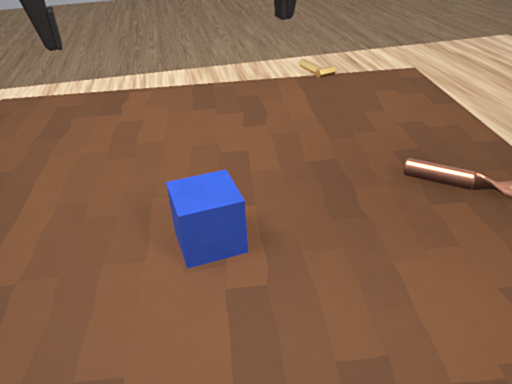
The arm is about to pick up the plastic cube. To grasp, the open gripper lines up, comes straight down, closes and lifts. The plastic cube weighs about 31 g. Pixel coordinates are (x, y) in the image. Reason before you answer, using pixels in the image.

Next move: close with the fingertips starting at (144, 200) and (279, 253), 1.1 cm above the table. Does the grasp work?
Way in: clear.
The fingers overlap it by 2.2 cm from their tips.
Width at the pads: 4.5 cm
Once gripped, the pads press on it head-on.
Weight: about 31 g
Center of mass: (207, 217), 0.1 cm horizontally from the middle of where it's gripped
The pads can hold that.
Answer: Yes
